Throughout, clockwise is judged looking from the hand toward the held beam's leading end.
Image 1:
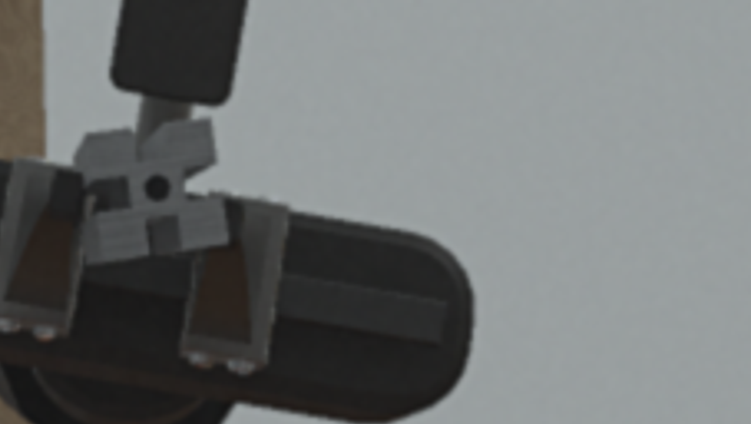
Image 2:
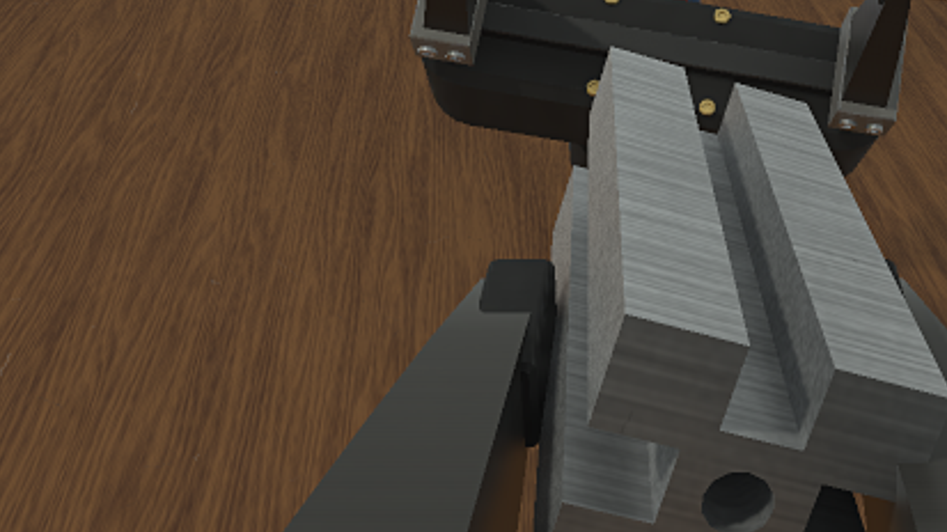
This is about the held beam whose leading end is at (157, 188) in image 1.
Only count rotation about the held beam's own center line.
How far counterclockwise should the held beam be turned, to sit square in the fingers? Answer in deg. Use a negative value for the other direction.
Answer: 18
